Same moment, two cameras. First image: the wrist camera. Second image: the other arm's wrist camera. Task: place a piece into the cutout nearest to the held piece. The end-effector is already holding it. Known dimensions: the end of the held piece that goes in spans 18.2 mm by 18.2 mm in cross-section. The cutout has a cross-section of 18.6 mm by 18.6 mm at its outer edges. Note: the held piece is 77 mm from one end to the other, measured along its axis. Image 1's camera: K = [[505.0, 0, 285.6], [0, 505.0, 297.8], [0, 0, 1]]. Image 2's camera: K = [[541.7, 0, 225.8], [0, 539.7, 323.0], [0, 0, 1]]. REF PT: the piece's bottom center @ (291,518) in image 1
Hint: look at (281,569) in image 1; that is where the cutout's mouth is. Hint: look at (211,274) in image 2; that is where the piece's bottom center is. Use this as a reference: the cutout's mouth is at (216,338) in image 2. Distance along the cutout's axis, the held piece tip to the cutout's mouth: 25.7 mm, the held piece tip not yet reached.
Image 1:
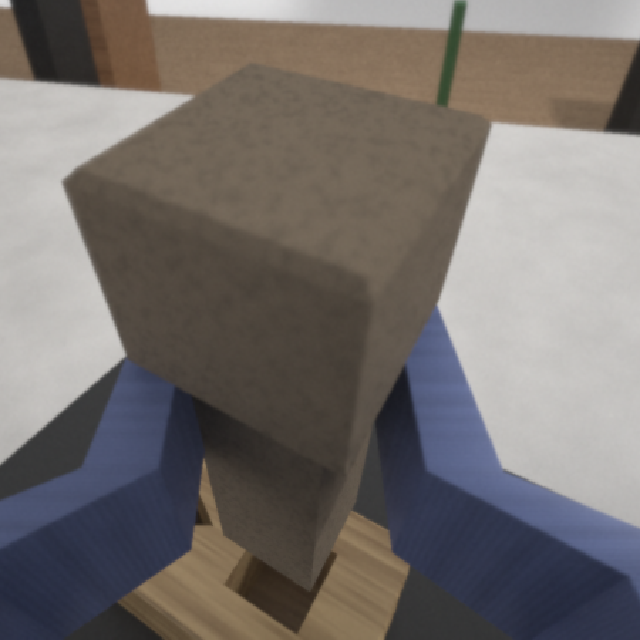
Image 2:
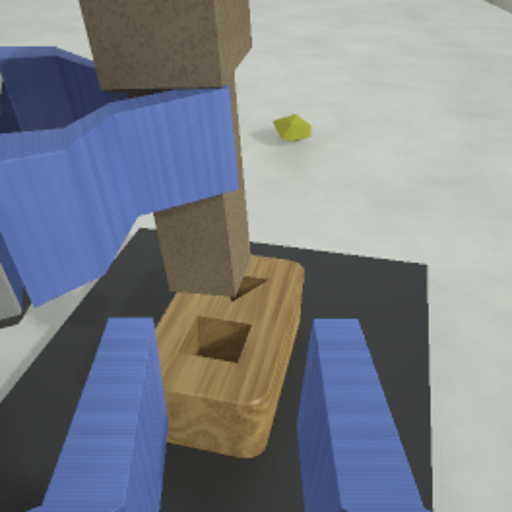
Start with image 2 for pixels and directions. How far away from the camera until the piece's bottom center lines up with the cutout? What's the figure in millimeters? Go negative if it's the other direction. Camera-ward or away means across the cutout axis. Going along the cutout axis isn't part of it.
2

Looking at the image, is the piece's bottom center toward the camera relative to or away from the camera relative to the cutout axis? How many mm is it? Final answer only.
Toward, 2 mm

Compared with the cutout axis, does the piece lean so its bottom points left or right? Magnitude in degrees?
Right, 5 deg

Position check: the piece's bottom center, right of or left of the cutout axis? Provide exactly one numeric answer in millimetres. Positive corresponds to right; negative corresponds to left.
-1

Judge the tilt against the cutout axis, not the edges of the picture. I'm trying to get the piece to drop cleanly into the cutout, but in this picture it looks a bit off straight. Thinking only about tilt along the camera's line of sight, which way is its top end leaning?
Toward the camera

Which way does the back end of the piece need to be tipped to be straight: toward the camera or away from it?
The back end needs to be tipped away from the camera.

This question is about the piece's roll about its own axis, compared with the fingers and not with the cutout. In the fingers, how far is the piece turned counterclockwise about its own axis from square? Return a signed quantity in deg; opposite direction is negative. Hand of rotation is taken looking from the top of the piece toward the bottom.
-30
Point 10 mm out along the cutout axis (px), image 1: (281,548)
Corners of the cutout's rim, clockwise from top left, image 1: (269,513), (337,554), (296,634), (223,584)
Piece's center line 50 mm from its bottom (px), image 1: (291,351)
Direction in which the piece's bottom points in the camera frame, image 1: [0.01, 0.70, 0.71]
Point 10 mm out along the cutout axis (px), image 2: (215,312)
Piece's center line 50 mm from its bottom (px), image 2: (183,88)
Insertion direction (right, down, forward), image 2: [0.01, 0.77, 0.63]
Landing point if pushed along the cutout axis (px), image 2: (214,343)
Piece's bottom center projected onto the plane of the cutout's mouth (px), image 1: (291,574)
